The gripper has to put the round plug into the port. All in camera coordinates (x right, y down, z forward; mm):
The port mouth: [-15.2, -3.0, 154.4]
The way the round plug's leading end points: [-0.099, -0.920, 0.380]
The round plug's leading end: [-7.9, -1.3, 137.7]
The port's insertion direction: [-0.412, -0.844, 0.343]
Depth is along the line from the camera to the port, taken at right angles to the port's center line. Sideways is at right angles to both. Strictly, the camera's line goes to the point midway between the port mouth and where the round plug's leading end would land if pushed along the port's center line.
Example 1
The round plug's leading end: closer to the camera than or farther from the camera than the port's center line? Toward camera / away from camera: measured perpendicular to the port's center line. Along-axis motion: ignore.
Closer

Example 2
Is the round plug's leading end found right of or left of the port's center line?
Right

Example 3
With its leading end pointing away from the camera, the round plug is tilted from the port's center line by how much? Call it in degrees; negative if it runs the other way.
2

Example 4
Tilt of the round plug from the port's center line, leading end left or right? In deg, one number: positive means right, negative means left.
19
